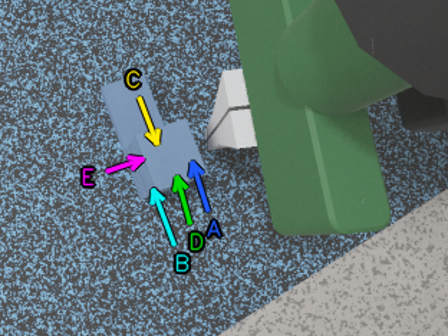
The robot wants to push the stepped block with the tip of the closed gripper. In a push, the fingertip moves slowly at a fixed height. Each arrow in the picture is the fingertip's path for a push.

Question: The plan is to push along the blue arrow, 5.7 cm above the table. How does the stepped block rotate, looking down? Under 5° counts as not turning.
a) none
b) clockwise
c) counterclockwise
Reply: c
